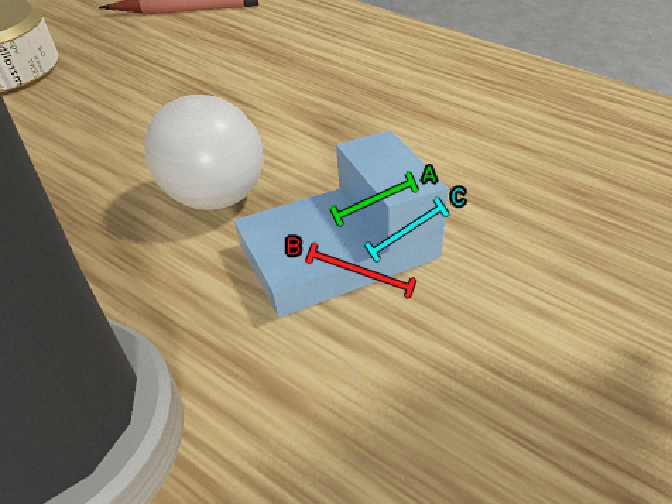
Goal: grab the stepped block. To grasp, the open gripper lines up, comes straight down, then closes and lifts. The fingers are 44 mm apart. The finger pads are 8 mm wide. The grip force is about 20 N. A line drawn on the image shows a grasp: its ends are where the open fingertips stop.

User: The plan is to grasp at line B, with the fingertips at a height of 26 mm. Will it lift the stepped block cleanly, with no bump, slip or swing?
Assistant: No
